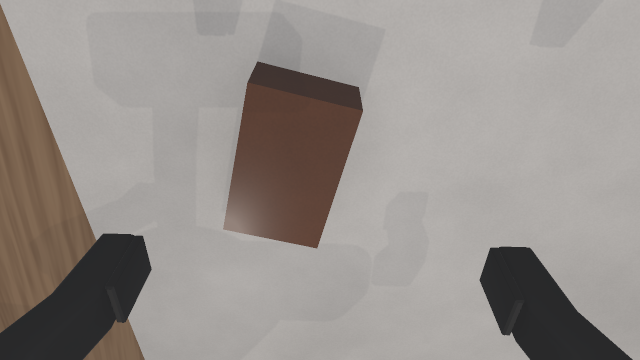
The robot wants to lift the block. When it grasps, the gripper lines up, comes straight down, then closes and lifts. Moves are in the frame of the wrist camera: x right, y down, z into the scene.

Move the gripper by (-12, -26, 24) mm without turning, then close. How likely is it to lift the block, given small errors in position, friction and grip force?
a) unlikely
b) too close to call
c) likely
b

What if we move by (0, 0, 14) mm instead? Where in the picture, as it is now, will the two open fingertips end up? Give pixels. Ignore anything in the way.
(168, 244) and (465, 254)

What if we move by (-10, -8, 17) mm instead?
(138, 214) and (429, 224)

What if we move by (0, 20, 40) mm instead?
(194, 289) and (439, 297)
